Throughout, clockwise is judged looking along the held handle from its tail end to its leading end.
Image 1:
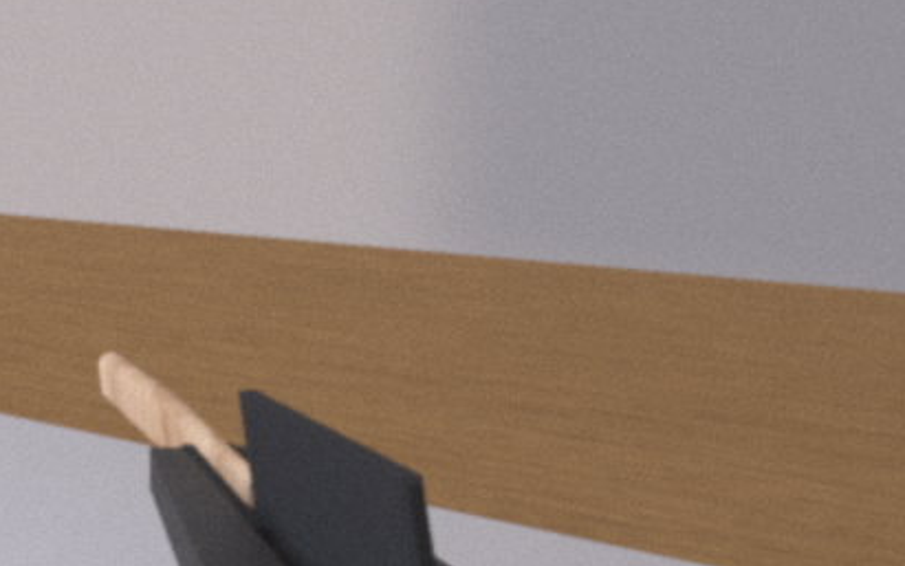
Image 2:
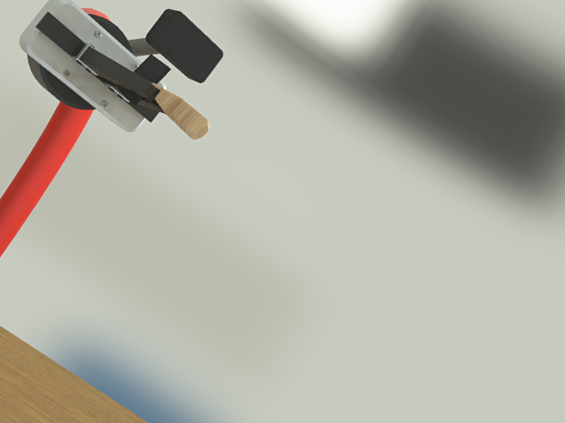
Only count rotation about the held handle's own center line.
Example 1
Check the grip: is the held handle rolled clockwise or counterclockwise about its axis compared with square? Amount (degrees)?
Counterclockwise, 4°
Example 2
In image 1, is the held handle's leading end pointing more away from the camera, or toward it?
Away
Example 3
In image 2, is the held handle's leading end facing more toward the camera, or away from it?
Toward
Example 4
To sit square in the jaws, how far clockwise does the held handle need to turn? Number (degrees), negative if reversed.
4
